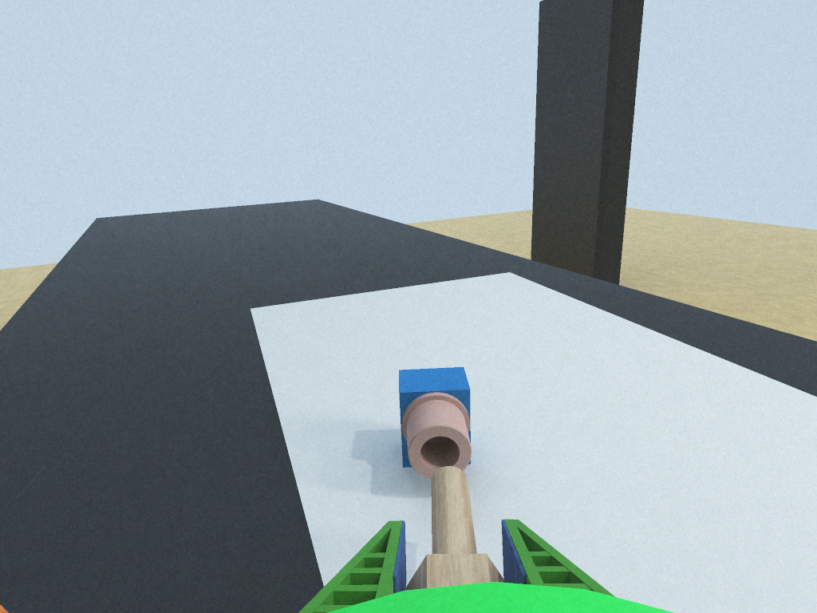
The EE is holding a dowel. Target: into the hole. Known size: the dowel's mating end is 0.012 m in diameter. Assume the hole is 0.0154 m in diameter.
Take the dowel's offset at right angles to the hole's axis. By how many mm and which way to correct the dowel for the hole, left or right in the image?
1.9 mm left
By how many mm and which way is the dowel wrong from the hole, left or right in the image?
1.9 mm right
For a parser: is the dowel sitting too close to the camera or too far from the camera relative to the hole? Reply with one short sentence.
It is too close to the camera.
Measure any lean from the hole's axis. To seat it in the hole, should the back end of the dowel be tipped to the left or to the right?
right
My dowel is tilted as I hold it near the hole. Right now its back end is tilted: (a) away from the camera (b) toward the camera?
b
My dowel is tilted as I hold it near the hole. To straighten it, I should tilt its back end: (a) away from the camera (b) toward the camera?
a
